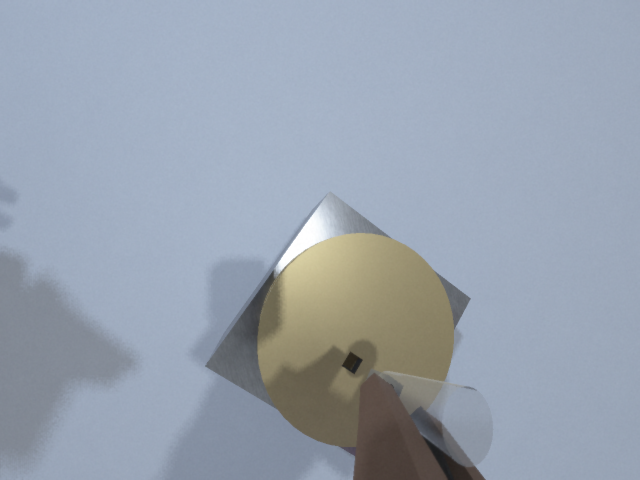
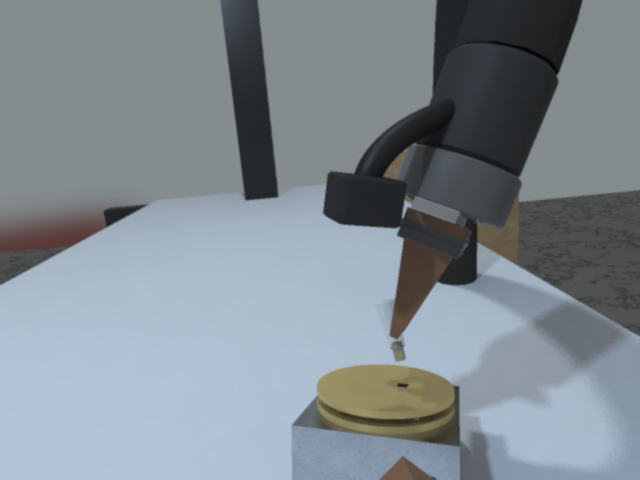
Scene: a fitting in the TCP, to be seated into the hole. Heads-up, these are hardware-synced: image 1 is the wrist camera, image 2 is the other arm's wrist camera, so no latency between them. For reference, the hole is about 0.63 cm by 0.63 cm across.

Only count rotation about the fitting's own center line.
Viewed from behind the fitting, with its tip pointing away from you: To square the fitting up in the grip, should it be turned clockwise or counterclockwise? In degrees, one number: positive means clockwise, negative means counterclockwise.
-0.3
